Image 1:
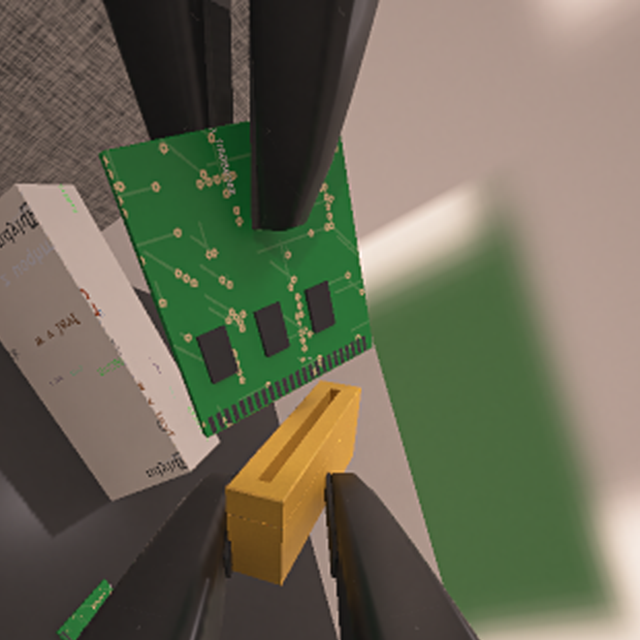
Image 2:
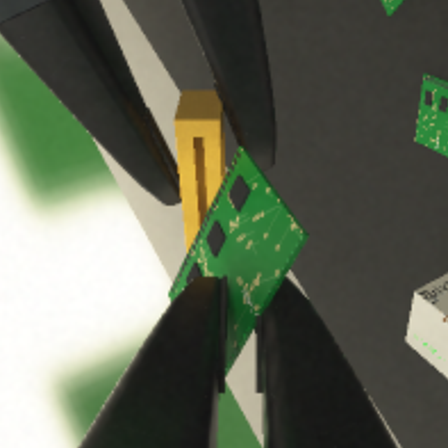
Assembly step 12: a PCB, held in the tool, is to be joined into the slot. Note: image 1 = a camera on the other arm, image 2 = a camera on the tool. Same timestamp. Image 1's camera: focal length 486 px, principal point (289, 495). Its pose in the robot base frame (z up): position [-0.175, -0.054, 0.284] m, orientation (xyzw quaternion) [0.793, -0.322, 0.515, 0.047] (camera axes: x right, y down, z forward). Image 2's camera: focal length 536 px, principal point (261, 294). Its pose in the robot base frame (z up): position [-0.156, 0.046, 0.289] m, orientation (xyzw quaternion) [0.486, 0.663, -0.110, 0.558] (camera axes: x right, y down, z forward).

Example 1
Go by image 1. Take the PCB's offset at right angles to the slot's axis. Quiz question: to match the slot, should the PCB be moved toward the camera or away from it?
Away from it
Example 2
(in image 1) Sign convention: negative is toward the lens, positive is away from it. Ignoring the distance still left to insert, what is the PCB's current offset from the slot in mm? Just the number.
-4.1
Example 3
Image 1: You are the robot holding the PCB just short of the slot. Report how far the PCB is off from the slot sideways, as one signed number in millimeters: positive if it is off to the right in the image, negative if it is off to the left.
-2.6 mm
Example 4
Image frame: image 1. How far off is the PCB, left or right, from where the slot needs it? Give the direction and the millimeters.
2.6 mm left
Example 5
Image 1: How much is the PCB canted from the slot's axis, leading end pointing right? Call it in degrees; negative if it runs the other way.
16
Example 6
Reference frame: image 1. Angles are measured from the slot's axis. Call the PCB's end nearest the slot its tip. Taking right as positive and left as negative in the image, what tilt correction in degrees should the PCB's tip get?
-16°
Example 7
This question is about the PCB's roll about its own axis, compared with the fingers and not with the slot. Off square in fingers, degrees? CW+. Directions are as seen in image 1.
+28°
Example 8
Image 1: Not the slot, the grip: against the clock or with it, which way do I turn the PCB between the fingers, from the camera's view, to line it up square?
against
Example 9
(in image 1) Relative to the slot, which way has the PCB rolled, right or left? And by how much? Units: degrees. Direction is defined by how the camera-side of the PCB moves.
28° left
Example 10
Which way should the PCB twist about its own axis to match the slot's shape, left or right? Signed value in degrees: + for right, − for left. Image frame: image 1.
28
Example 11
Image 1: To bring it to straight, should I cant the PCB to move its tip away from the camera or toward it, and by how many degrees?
Tip away from the camera, 2°
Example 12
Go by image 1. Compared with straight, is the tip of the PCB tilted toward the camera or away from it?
The tip is tilted 2° toward the camera.
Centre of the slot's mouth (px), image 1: (305, 427)
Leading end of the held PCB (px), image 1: (296, 388)
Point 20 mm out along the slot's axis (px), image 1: (309, 349)
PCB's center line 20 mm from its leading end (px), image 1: (274, 298)
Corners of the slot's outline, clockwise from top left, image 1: (330, 388), (340, 390), (270, 482), (257, 479)
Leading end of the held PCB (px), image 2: (203, 224)
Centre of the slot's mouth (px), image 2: (203, 216)
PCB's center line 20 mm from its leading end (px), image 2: (219, 260)
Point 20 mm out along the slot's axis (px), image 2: (199, 253)
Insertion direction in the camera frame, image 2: [-0.02, -0.64, 0.77]
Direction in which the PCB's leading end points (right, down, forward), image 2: [-0.29, -0.57, 0.77]
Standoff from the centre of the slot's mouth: 12.3 mm
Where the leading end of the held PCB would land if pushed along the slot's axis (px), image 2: (206, 203)
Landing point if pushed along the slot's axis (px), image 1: (294, 435)
